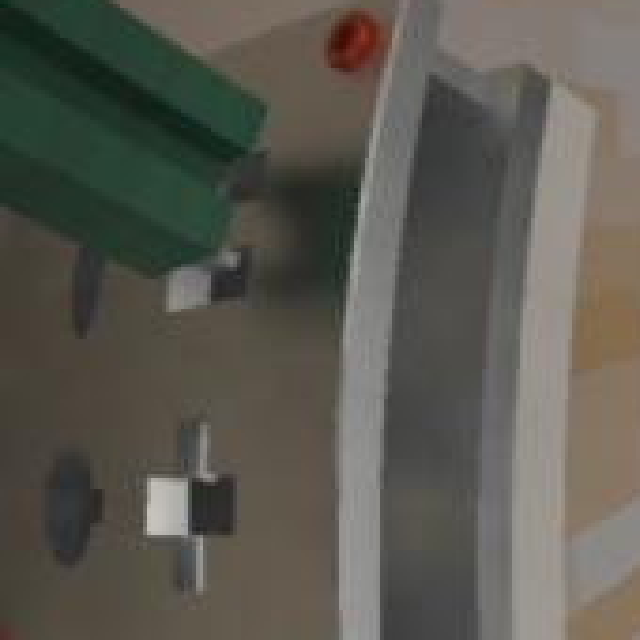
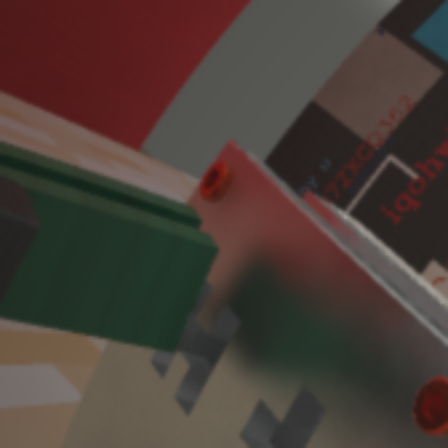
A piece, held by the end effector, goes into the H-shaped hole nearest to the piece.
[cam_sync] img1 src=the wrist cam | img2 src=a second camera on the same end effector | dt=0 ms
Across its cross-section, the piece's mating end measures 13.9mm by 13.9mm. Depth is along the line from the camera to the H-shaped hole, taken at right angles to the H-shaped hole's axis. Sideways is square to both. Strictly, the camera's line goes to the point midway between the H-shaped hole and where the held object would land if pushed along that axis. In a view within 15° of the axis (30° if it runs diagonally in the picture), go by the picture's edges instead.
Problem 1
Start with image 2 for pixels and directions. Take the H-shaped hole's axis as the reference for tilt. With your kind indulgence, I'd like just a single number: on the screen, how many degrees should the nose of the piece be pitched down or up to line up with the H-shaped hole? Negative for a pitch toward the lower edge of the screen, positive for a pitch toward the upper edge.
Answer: -4.9°

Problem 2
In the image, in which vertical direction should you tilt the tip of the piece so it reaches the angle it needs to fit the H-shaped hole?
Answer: Down

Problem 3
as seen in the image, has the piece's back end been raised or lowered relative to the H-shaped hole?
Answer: it's been lowered.

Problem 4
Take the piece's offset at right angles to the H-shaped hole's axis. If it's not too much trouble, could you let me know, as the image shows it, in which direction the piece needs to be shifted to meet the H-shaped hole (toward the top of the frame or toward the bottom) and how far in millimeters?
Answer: Toward the bottom of the frame, 7.1 mm

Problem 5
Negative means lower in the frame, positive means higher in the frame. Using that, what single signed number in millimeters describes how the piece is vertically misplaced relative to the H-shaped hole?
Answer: +7.1 mm

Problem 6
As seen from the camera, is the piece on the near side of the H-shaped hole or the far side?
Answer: near

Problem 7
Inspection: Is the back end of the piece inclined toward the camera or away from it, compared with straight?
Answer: The back end is inclined 12.1° away from the camera.

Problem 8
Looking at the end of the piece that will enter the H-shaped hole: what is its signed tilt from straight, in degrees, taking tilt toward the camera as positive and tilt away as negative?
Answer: 12.1°
